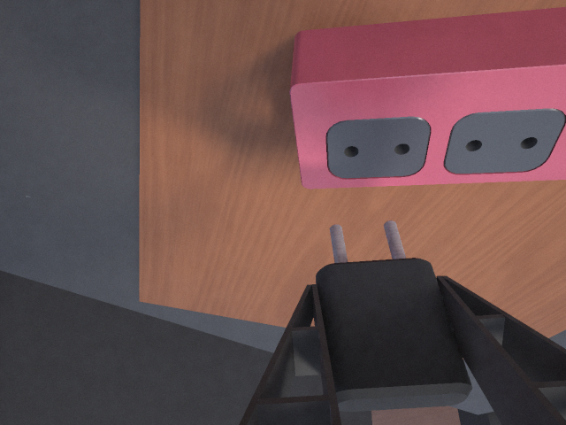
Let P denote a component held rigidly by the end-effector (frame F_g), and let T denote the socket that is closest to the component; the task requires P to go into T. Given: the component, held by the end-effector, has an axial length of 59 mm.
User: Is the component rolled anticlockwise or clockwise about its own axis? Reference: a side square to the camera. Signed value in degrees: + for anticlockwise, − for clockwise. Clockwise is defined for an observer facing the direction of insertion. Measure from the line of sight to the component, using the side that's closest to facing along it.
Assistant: -12
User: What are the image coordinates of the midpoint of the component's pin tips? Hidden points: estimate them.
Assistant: x=362, y=225
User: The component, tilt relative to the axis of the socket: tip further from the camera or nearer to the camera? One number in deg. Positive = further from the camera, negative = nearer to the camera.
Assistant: 1
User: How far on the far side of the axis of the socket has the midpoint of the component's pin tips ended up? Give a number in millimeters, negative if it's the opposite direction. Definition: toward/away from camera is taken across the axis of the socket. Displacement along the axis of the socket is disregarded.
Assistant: 7.1
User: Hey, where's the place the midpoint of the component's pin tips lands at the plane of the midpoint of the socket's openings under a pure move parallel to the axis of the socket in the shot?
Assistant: x=358, y=165
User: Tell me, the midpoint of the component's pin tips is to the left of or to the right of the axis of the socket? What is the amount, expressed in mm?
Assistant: 7.5 mm left
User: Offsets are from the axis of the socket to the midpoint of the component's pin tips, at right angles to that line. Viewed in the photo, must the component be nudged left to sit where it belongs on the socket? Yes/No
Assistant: No
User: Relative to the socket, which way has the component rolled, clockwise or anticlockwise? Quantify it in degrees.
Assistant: 4 deg clockwise
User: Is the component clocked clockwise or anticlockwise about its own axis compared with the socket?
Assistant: clockwise
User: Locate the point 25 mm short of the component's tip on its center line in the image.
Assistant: x=375, y=287
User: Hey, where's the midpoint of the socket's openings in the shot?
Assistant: x=376, y=150
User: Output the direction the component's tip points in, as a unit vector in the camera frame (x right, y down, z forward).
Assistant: [-0.04, -0.74, 0.67]
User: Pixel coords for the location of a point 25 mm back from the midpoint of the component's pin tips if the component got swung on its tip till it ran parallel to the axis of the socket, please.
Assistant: x=367, y=288
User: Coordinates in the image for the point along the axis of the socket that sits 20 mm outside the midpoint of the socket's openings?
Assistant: x=381, y=189
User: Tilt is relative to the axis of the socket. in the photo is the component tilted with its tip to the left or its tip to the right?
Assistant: left
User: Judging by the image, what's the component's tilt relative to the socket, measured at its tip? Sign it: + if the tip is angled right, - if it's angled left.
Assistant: -6°
